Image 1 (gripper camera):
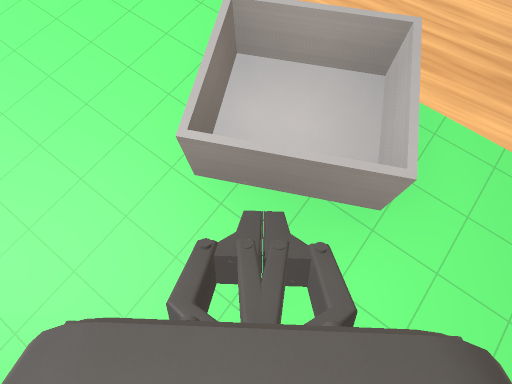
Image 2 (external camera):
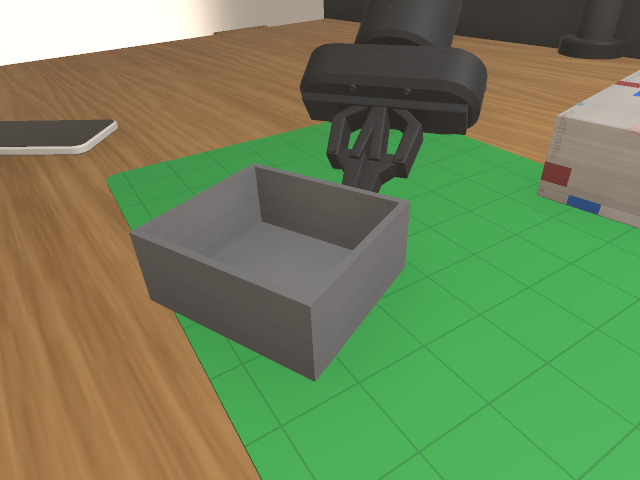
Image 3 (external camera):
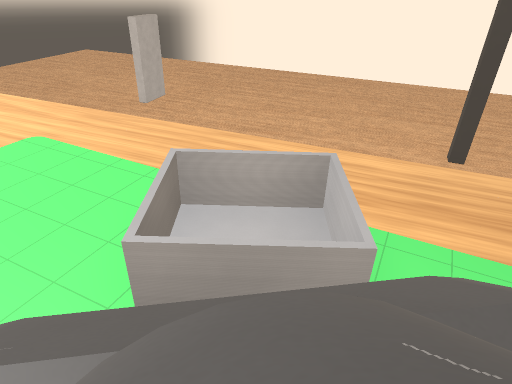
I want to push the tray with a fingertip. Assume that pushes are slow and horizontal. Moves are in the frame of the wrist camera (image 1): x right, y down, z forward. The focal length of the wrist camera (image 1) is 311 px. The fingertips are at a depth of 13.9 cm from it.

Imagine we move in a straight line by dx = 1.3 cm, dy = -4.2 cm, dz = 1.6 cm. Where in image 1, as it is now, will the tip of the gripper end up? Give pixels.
(288, 136)

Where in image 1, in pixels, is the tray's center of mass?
(301, 106)

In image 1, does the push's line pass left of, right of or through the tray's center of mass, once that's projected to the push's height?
Through it

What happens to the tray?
It slides along with almost no turn.
